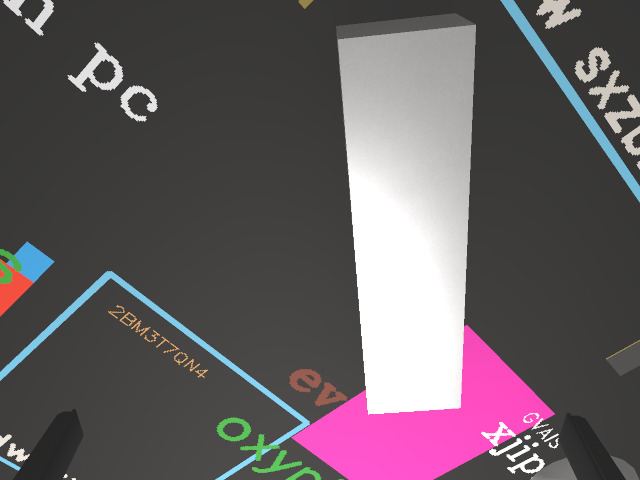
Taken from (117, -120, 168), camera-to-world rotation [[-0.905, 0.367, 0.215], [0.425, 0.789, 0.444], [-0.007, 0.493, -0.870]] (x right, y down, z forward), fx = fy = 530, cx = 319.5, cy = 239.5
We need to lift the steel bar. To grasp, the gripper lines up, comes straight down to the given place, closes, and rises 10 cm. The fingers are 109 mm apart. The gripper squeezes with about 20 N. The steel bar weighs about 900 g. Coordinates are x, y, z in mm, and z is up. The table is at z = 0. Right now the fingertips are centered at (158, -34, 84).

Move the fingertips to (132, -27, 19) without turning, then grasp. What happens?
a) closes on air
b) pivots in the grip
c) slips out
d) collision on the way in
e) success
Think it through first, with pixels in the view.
Open fingertips: (238, 255) and (570, 257)
Their height above the table: 19 mm
Way in: clear.
The fingers overlap it by 5 mm from their tips.
Width at the pads: 35 mm
Once gripped, the pads press on it about 5° from head-on.
Weight: about 900 g
Center of mass: (405, 240), 2 mm horizontally from the middle of where it's gripped
The pads can hold that.
Answer: e
